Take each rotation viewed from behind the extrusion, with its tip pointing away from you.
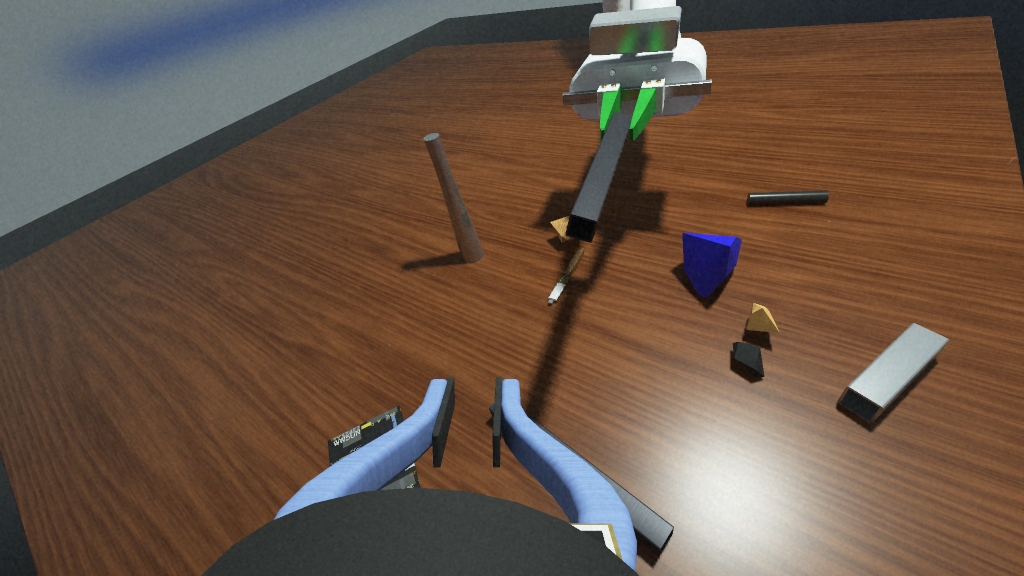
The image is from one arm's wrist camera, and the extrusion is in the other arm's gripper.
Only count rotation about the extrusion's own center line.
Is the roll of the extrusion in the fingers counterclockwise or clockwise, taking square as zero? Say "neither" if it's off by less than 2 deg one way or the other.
Counterclockwise

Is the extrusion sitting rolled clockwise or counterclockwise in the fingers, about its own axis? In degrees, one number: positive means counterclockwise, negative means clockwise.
16.8
